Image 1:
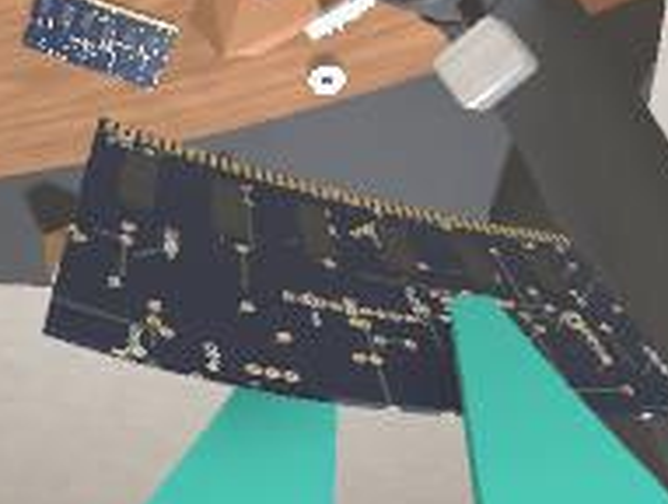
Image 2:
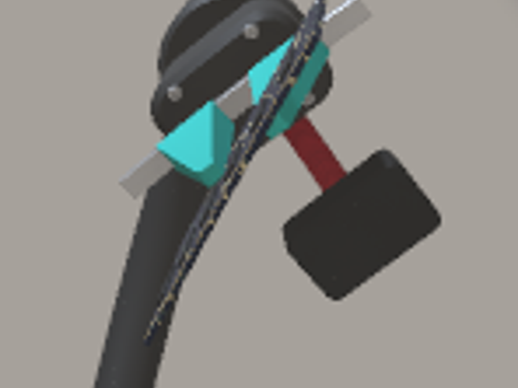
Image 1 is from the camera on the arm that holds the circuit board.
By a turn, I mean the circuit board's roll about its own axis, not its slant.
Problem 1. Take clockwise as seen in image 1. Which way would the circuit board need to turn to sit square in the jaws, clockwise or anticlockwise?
anticlockwise
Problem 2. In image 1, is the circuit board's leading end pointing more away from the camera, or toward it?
away
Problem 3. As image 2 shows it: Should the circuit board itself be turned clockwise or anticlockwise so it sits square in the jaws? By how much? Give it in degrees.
clockwise, 24.3°
